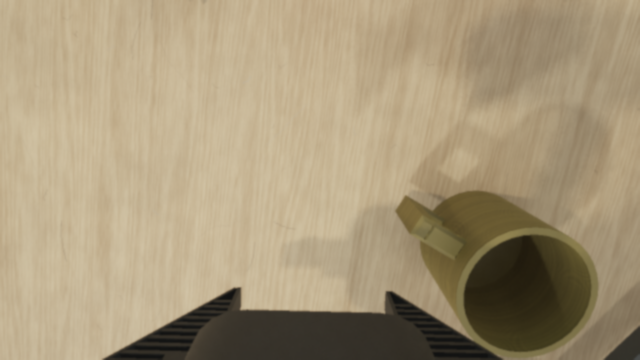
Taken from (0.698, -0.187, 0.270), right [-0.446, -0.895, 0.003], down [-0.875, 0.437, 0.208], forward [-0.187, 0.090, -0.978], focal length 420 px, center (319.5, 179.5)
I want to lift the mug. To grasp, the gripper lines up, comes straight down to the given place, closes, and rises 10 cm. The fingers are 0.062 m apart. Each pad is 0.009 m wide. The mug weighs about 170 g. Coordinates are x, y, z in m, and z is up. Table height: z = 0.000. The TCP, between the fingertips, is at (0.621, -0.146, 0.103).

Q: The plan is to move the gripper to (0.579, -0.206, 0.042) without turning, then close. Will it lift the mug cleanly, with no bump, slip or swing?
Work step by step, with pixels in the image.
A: Open fingertips: (387, 262) and (493, 265)
Their height above the table: 0.042 m
Way in: clear.
The fingers overlap it by 0.035 m from their tips.
Width at the pads: 0.003 m
Once gripped, the pads press on it head-on.
Weight: about 170 g
Center of mass: (483, 255), 0.028 m horizontally from the middle of where it's gripped
The pads can hold that.
Answer: Yes

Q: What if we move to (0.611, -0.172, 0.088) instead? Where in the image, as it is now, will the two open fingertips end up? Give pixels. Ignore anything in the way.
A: (307, 275) and (439, 278)

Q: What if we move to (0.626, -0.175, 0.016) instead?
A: (303, 203) and (402, 206)

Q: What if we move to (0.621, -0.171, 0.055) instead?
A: (299, 234) and (414, 237)

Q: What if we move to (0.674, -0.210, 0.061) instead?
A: (319, 112) and (445, 115)

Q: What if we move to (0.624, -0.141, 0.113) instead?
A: (222, 306) and (374, 309)

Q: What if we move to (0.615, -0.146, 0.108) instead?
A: (246, 315) and (393, 319)

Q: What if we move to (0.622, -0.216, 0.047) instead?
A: (371, 192) and (484, 195)

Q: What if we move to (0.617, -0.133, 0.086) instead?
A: (229, 297) and (359, 300)
